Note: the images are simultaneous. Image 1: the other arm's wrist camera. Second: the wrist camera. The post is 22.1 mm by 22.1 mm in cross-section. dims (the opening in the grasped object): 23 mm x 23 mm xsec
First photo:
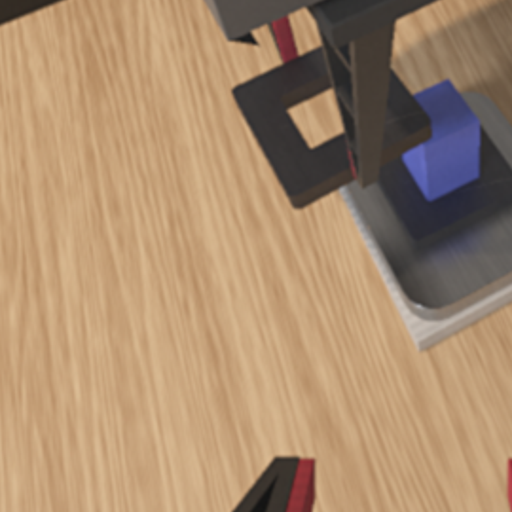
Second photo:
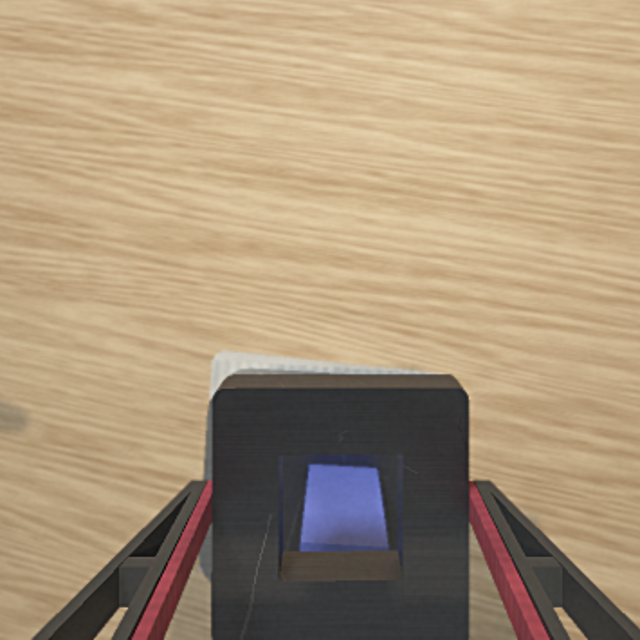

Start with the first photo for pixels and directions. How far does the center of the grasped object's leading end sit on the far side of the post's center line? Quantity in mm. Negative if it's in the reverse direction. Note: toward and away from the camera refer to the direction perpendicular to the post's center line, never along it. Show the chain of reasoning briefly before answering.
The first photo: leading end at (332, 120), post at (436, 111)
The second photo: leading end at (340, 493), post at (341, 589)
Let g be the gap along the axis, d the offset away from the first photo's camera, and s the offset to the right in the first photo
s ≈ -35.2 mm
In the first photo it looks -0.6 mm out along the axis: 0.59 g + 0.8 d + 0.09 s = -0.6
In the second photo it looks -0.1 mm across the axis (right is positive): 0.92 d - 0.39 s = -0.1
Solving: g = 24.7 mm, d = -15.0 mm
Final answer: -15.0
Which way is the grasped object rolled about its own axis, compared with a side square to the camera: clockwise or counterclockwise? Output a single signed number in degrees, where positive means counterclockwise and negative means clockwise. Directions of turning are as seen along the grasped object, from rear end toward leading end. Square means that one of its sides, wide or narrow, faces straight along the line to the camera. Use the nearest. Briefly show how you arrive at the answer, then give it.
Across its leading end, its midline runs from (263, 155) to (396, 86)
Square to the camera, that would run from (258, 140) to (404, 100)
So it's rolled about 15° counterclockwise
Final answer: 15
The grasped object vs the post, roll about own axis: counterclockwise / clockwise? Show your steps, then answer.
Across its leading end, its midline runs from (263, 155) to (396, 86)
Matched to the post, that would run from (261, 151) to (399, 89)
So it's rolled about 3° counterclockwise
Final answer: Counterclockwise
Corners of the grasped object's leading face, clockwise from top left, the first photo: (235, 103), (362, 42), (435, 137), (295, 213)
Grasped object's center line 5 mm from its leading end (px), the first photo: (329, 110)
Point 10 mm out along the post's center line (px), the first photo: (435, 94)
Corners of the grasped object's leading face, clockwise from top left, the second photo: (221, 374), (458, 373), (459, 612), (221, 614)
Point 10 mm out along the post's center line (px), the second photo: (342, 622)
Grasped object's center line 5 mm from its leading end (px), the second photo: (340, 508)
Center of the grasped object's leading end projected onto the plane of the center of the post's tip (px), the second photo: (340, 435)
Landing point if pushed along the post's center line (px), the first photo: (342, 162)
